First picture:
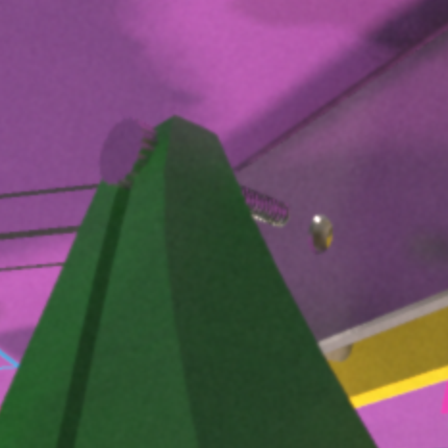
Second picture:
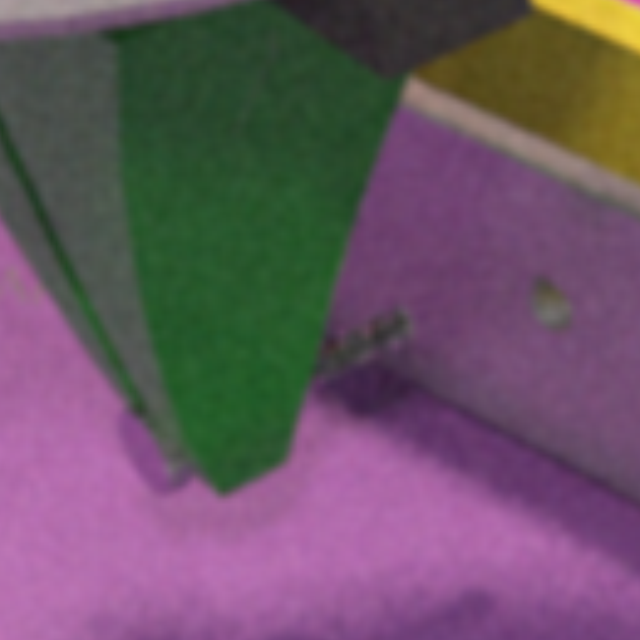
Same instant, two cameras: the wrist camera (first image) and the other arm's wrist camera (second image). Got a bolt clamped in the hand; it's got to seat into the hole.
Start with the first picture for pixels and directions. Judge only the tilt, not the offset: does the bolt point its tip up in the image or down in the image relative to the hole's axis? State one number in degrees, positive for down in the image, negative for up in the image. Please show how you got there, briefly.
Tip at (281, 215)
20 mm back along its center line: (147, 161)
If it were straight, that would be at (129, 179)
The difference has a component of 21.1 px up in the image
At about 9.68 px/mm, that's 21.1 / 9.68 = 2.2 mm
Its back end leans asin(2.2 / 20) = 6° that way, so its tip points down in the image
=> 6
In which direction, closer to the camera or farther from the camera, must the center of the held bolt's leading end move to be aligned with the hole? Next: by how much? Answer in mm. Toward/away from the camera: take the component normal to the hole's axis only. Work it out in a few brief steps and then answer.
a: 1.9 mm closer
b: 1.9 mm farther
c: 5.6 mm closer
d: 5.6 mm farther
The first picture: tip at (281, 215), hole at (319, 234)
The second picture: tip at (403, 321), hole at (549, 304)
Let g be the gap along the axis, d the offset away from the first picture's camera, and s the offset downward in the first picture
s ≈ -1.2 mm
In the first picture it looks 4.6 mm out along the axis: 0.79 g + 0.62 d = 4.6
In the second picture it looks -5.0 mm across the axis (down is positive): 0.95 d - 0.3 s = -5.0
Solving: g = 10.3 mm, d = -5.6 mm
=> d
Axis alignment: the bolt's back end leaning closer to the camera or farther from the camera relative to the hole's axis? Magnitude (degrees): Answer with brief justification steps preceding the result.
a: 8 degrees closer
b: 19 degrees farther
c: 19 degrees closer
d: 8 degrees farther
If it were straight, the bolt would be seen about 55° from end-on
It's seen about 47° from end-on
Its back end leans 55 - 47 = 8° closer to the camera, so its tip points farther from the camera
=> a
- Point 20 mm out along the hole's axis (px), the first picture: (183, 203)
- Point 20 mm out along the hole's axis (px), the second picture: (366, 425)
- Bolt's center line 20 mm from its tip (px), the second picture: (185, 433)
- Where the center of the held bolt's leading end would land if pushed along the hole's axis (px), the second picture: (496, 262)
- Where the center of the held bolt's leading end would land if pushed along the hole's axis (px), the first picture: (350, 231)
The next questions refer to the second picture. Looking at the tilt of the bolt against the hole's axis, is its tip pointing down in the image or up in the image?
Down
